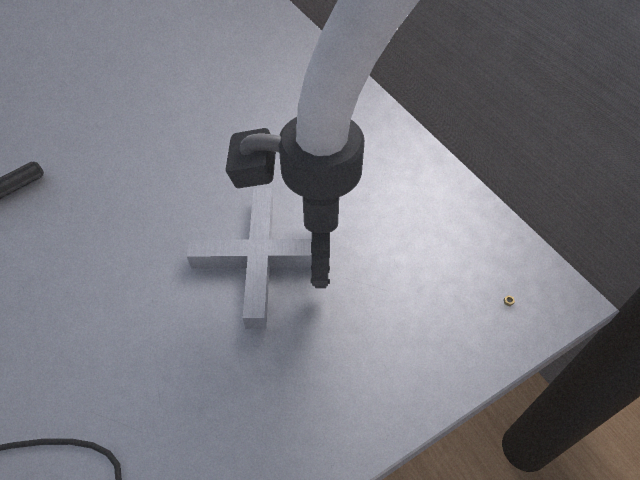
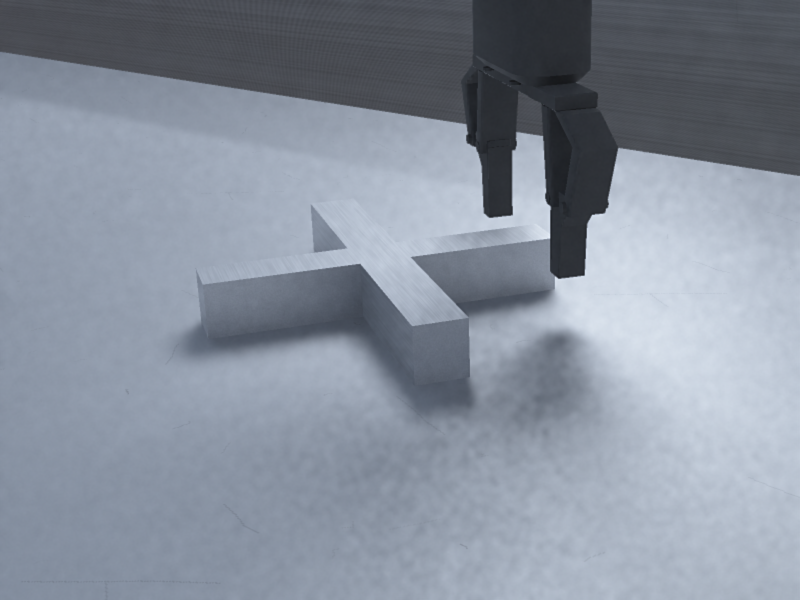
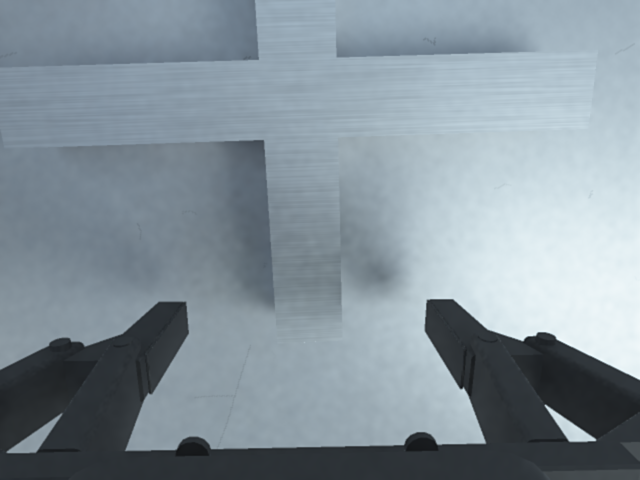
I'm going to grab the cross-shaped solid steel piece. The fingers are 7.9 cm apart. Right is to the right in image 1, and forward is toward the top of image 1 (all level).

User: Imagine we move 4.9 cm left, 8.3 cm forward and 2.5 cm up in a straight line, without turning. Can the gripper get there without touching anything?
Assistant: Yes.
